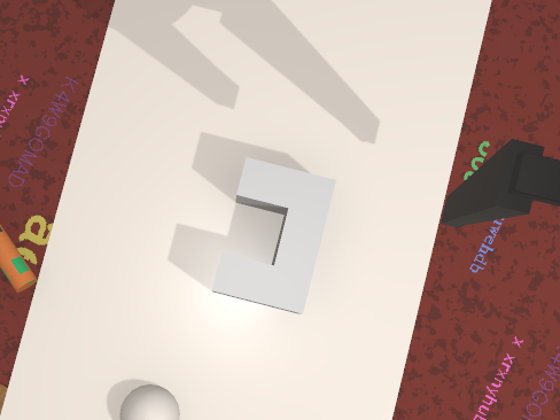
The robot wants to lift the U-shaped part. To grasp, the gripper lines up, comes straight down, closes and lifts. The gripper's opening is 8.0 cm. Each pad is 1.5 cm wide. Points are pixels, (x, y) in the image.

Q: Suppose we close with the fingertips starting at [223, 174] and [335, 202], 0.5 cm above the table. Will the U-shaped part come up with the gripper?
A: Yes
